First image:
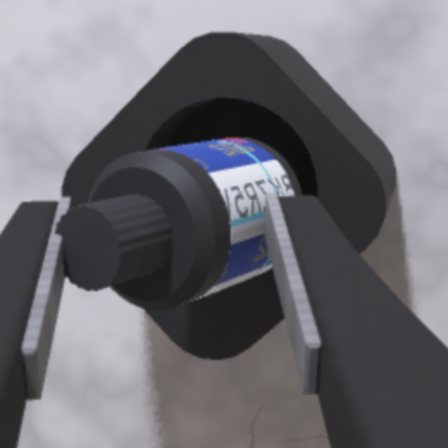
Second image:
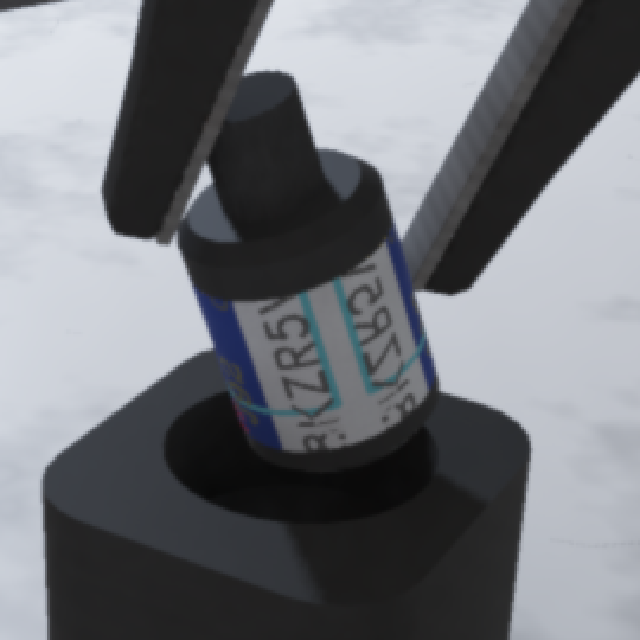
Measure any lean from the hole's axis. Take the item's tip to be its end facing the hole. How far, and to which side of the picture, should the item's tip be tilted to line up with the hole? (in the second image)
17° to the left
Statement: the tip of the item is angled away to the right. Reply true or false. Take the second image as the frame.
true
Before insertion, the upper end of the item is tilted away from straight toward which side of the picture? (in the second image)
Left
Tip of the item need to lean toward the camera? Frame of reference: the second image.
Yes
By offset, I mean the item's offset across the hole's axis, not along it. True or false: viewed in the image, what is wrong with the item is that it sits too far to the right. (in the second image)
True
